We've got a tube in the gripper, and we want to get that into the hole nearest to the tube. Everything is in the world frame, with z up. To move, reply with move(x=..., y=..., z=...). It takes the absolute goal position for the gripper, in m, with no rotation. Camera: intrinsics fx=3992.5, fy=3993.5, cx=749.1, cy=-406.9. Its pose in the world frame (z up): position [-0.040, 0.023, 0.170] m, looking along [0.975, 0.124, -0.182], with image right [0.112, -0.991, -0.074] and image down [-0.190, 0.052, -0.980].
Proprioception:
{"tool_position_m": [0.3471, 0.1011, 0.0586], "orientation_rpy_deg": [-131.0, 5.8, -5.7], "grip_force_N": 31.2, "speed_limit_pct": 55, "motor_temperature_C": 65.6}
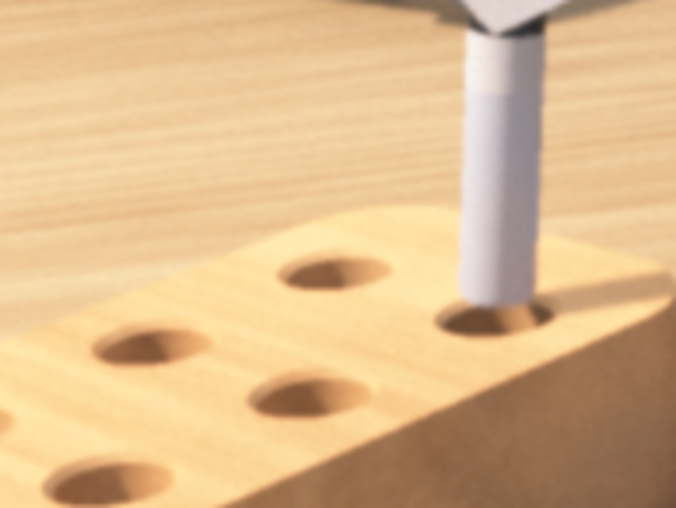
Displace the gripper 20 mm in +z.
move(x=0.3471, y=0.1011, z=0.0786)
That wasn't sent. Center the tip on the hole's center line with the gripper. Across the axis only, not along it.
move(x=0.3467, y=0.1011, z=0.0586)
